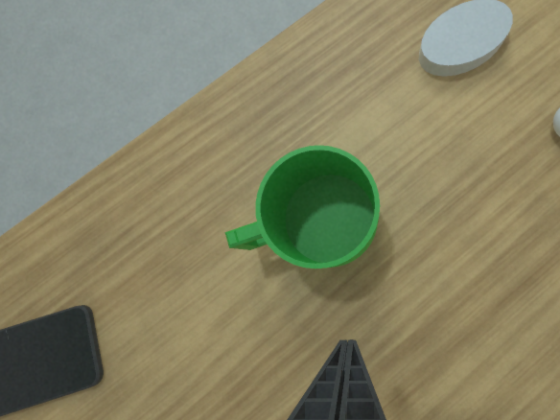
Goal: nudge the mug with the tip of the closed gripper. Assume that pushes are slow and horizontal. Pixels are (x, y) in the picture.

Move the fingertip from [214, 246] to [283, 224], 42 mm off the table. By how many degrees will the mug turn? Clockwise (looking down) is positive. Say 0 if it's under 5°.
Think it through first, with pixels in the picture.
In the picture, it goes mostly right.
The center of mass is at [319, 216].
The push's line passes through the center of mass.
Pushing right, through the center of mass, slides it with almost no turn.
Answer: 0
